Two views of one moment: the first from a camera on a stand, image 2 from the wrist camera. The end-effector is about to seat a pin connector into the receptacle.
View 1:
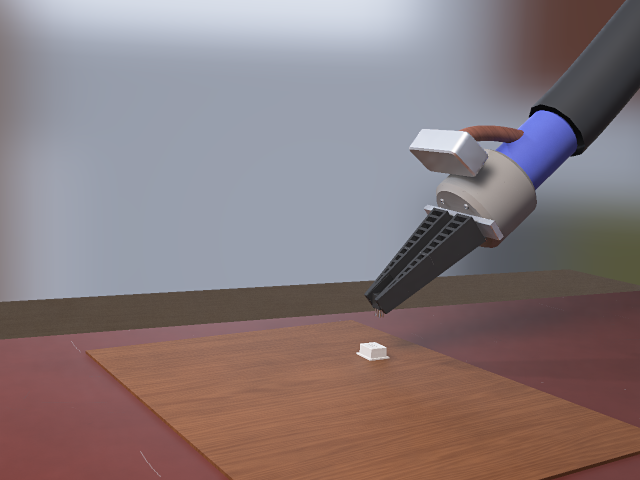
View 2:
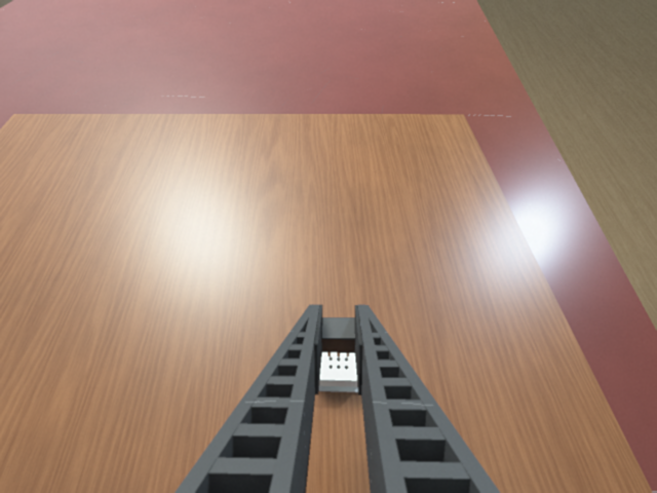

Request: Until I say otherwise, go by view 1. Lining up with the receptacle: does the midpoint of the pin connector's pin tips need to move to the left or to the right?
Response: left

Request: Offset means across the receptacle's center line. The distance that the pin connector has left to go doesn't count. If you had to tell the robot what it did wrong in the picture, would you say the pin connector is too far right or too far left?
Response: I'd say it's too far right.
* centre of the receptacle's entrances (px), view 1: [373, 345]
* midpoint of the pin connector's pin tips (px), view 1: [379, 316]
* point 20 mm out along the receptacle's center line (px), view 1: [374, 322]
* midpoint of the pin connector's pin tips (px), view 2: [338, 350]
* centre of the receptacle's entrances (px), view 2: [338, 363]
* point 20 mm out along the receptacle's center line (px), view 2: [341, 346]
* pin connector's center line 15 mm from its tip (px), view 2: [338, 333]
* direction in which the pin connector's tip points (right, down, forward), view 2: [0.02, 0.63, 0.77]
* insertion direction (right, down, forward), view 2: [-0.03, 0.61, 0.79]
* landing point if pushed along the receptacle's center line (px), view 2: [335, 372]
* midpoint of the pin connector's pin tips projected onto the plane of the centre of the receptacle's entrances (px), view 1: [378, 345]
